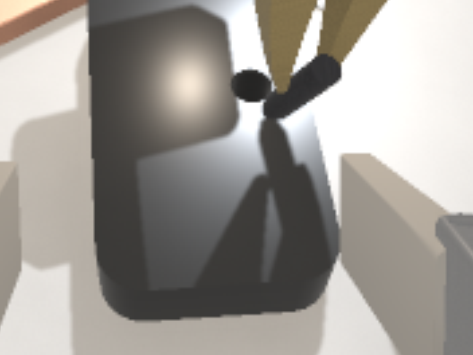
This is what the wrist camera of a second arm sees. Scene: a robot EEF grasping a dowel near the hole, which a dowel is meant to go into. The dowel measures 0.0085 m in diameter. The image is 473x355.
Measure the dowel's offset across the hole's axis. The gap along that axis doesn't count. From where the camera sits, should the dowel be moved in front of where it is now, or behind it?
behind
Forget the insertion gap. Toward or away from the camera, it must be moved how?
Away from the camera
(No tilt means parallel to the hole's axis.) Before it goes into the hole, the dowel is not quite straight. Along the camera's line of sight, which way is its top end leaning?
Toward the camera
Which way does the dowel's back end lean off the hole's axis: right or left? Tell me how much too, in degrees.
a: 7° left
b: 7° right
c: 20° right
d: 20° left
c
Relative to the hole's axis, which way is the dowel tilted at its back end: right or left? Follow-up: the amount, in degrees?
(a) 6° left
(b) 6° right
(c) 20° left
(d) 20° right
d
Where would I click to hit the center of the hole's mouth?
(251, 85)
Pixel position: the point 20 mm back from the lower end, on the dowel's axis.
(302, 87)
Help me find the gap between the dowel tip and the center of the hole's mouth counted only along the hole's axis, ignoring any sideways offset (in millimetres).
2.7
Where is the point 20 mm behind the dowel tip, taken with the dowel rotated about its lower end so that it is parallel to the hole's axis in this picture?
(278, 68)
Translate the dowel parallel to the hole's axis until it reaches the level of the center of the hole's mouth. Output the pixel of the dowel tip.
(269, 116)
